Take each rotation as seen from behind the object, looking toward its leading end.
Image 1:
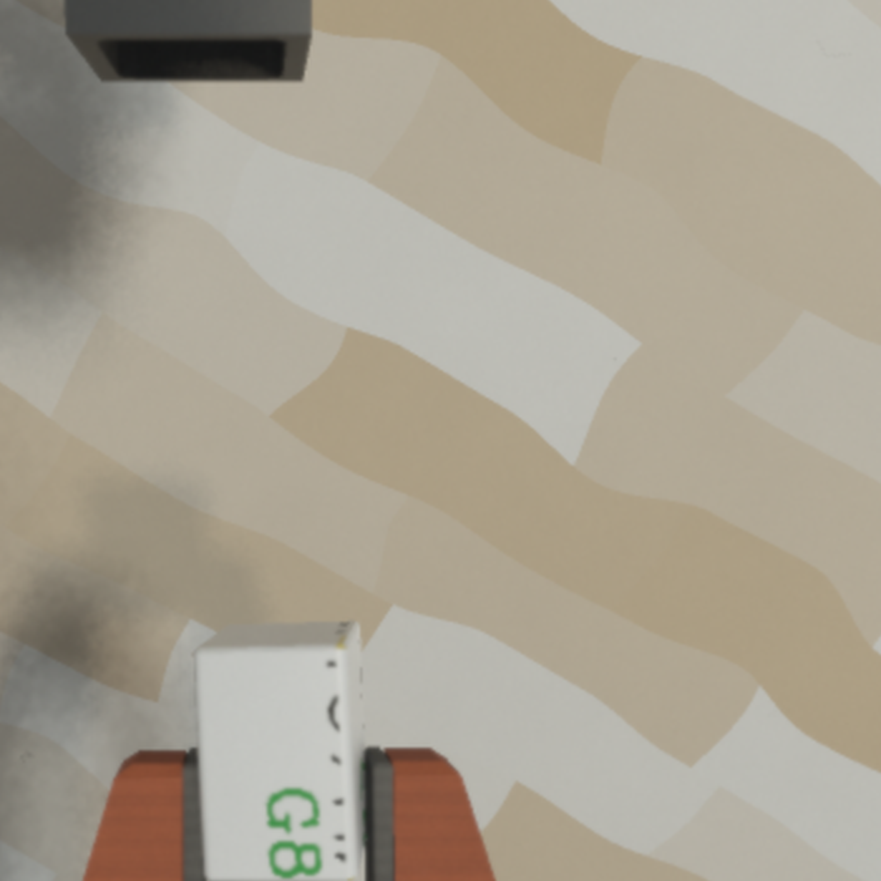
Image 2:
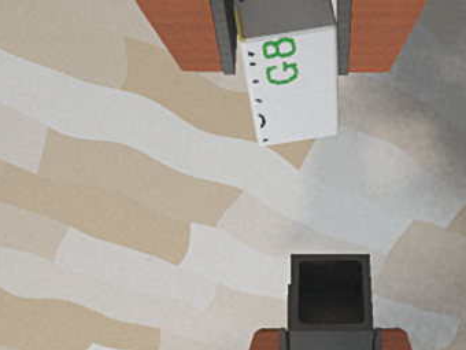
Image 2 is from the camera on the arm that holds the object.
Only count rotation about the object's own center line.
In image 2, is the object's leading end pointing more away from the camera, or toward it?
away

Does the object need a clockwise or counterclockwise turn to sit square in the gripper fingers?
clockwise

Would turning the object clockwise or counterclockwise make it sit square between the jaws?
clockwise
